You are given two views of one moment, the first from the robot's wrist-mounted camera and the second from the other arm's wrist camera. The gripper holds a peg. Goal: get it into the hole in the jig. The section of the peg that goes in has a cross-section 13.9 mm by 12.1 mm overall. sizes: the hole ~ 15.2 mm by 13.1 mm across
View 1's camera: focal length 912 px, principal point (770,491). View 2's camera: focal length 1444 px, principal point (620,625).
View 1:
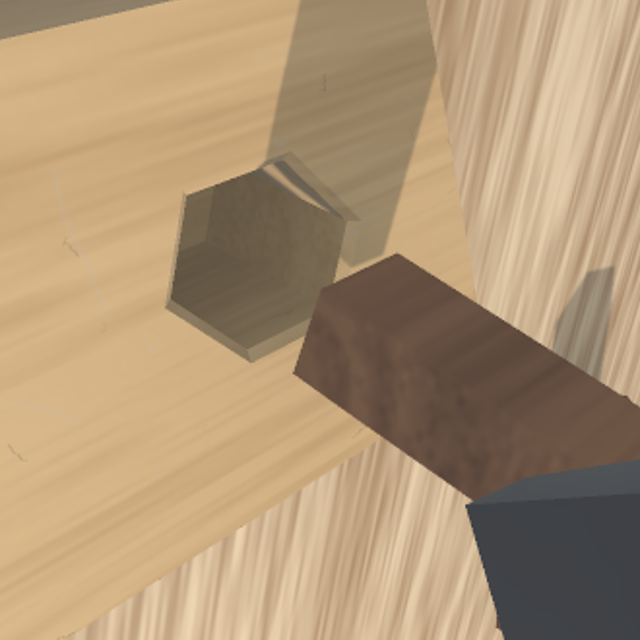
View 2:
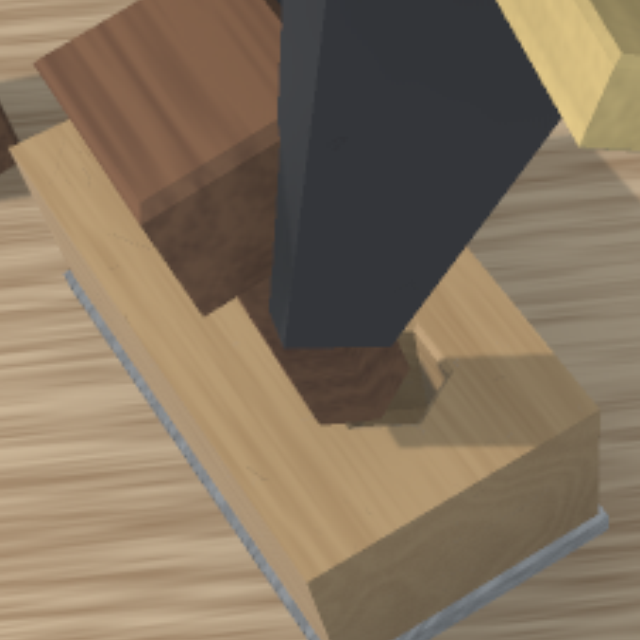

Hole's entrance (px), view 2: (383,374)
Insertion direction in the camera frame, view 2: [-0.02, 0.41, 0.91]
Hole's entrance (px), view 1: (270,261)
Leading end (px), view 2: (349,374)
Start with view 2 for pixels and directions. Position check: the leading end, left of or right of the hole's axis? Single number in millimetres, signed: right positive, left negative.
-3.8
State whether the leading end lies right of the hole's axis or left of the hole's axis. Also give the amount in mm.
Left, 3.8 mm
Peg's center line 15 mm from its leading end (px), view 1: (511,428)
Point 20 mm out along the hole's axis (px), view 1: (455,361)
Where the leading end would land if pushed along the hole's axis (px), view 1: (312,302)
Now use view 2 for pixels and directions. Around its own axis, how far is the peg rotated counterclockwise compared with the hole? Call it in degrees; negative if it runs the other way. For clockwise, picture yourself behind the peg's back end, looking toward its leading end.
-1.5
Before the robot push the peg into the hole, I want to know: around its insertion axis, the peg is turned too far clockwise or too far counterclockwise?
Too far clockwise
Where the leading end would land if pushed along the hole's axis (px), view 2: (358,407)
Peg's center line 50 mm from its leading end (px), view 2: (187,78)
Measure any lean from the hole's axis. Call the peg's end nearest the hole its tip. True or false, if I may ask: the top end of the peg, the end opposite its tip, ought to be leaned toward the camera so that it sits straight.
False
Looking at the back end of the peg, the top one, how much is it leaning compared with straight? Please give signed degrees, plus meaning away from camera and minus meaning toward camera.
-4.1°
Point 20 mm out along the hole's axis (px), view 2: (359,267)
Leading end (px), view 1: (368,333)
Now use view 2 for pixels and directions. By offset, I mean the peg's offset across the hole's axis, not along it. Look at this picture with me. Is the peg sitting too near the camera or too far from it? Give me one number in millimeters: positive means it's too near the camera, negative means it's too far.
+3.8 mm
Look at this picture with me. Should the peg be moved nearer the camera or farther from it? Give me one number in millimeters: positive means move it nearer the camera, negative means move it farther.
-3.8 mm
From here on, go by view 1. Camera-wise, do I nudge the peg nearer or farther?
nearer
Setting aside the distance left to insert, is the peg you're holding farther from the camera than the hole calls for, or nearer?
Farther
